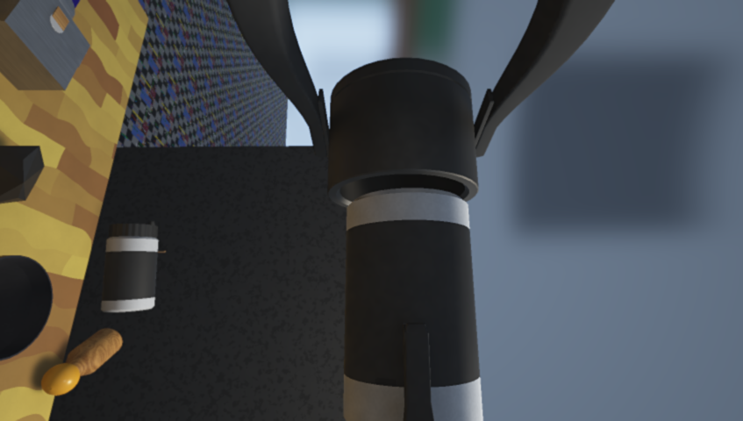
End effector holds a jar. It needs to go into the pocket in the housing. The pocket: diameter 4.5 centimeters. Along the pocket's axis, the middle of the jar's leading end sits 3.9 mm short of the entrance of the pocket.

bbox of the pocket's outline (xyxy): [339, 175, 464, 211]
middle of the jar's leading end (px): [406, 204]
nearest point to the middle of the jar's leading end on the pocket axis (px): [401, 206]
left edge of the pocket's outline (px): [340, 198]
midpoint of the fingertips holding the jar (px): [406, 318]
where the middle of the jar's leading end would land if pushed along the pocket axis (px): [406, 193]
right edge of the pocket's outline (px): [464, 194]
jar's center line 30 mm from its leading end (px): [408, 291]
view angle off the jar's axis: 74.9 degrees
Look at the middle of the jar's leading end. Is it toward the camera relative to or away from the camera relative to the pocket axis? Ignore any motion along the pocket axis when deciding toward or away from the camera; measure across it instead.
toward
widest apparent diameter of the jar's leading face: 108 px
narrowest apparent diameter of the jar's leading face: 28 px
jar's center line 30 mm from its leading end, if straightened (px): [408, 291]
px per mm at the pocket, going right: 2.8
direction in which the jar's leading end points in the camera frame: [0.00, -0.97, 0.25]
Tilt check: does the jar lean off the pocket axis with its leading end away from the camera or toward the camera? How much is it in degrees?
0.0 degrees
